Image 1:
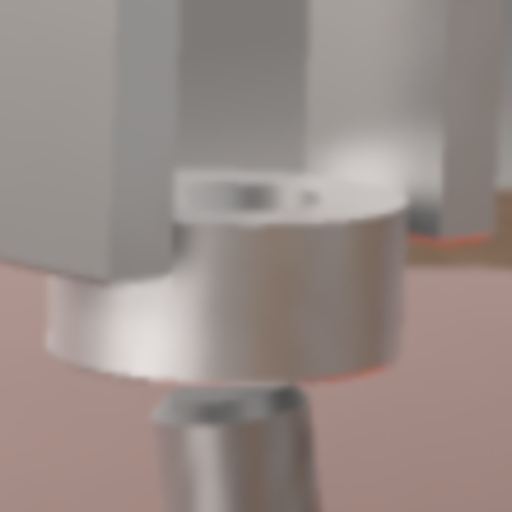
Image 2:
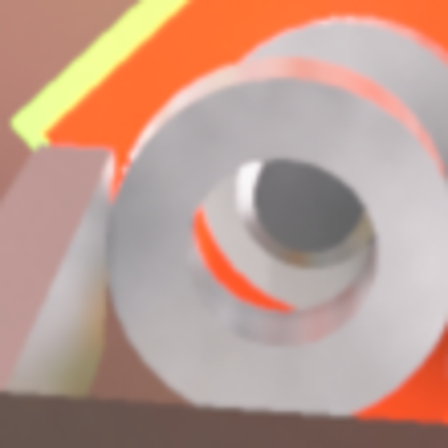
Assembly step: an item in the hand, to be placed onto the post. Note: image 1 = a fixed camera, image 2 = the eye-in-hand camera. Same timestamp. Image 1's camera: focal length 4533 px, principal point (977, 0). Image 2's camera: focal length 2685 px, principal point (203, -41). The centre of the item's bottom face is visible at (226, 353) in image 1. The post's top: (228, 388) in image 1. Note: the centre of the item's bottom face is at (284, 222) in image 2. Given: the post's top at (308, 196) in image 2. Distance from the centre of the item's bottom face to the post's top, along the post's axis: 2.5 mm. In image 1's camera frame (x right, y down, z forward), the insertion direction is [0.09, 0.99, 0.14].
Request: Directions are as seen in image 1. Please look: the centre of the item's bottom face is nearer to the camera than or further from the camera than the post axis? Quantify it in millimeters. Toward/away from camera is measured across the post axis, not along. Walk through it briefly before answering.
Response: Leading end at (226, 353), post at (228, 388)
Gap along the axis ≈ 2.5 mm
Pushed straight on, it lands at (230, 394)
Its miss has a component of 6.5 px nearer to the camera
Scale that way ≈ 3.42 px/mm
Offset = 6.5 / 3.42 = 1.9 mm
Answer: 1.9 mm nearer
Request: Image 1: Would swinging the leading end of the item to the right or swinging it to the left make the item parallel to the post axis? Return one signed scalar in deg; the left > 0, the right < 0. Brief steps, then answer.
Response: Leading end at (226, 353)
10 mm back along its center line: (230, 189)
If it were straight, that would be at (207, 191)
The difference has a component of 23.4 px to the right
At about 16.89 px/mm, that's 23.4 / 16.89 = 1.4 mm
Its back end leans asin(1.4 / 10) = 8° that way, so its leading end points to the left
Answer: -8
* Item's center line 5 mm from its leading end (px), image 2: (283, 238)
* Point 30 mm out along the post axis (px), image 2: (245, 250)
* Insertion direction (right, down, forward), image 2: [0.15, -0.01, 0.99]
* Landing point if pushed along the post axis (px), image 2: (289, 218)
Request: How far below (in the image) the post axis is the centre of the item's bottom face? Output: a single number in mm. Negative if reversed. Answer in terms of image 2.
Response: 1.4
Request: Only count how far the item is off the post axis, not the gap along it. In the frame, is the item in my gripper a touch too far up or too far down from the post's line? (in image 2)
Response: down
